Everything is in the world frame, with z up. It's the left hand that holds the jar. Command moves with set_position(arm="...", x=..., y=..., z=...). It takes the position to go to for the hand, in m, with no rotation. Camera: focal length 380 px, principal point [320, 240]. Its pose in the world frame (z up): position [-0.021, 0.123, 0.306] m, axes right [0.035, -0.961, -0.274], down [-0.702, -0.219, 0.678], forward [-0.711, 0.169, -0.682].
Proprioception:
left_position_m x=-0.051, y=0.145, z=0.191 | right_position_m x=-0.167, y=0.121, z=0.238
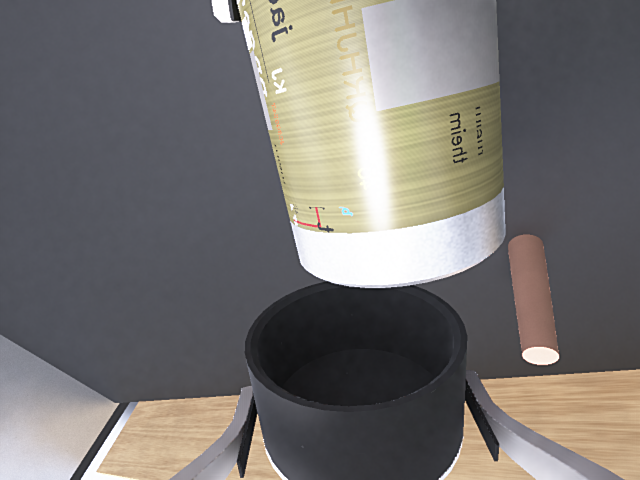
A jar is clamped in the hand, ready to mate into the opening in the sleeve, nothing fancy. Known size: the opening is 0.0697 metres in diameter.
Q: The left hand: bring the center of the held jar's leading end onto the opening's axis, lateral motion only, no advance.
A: set_position(arm="left", x=-0.054, y=0.161, z=0.195)
